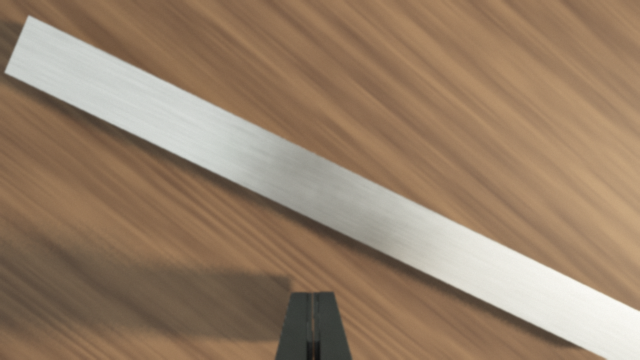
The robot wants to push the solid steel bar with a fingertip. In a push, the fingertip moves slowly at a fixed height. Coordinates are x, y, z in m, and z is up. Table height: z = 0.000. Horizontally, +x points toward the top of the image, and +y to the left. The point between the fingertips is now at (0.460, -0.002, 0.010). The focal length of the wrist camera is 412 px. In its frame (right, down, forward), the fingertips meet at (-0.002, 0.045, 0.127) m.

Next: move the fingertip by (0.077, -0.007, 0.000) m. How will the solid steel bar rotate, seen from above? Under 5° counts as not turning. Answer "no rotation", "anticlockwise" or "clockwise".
clockwise

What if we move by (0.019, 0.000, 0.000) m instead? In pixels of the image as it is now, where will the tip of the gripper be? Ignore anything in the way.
(312, 265)
